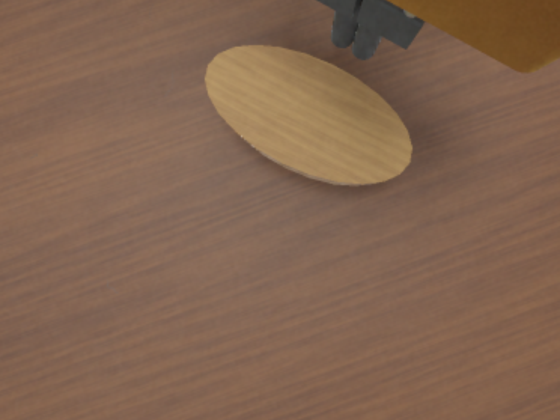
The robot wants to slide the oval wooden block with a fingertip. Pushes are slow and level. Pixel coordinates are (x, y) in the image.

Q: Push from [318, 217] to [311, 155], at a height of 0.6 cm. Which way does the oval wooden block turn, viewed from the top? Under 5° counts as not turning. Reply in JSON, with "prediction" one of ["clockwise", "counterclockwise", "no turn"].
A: {"prediction": "no turn"}
